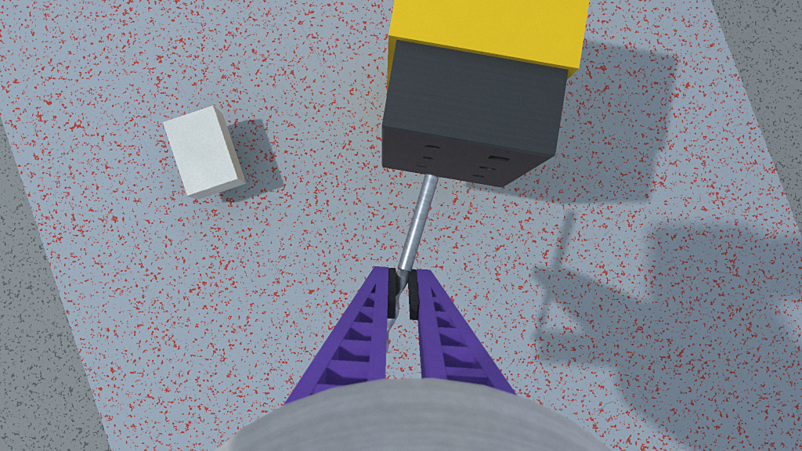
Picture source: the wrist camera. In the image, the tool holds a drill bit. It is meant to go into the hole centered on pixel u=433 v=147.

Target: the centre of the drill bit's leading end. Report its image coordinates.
[432, 175]
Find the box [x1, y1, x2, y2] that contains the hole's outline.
[425, 145, 440, 149]
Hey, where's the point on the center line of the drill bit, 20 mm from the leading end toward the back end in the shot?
[412, 241]
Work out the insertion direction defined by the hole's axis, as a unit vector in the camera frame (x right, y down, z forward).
[0.16, -0.98, 0.06]
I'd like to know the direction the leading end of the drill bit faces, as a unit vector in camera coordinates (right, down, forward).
[0.28, -0.96, 0.07]
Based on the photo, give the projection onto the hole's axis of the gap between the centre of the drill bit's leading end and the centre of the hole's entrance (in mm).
9.7
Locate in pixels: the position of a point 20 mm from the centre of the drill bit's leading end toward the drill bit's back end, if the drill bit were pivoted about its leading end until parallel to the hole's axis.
[421, 243]
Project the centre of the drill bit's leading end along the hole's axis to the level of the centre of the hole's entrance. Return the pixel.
[437, 142]
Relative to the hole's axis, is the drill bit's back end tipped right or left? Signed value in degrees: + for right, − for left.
-7
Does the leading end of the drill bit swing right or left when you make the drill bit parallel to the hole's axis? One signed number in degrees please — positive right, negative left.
-7
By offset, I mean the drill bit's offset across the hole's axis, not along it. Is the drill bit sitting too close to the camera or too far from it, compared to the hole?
Too close
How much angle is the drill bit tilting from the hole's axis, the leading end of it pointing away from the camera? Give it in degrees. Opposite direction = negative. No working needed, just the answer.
+1
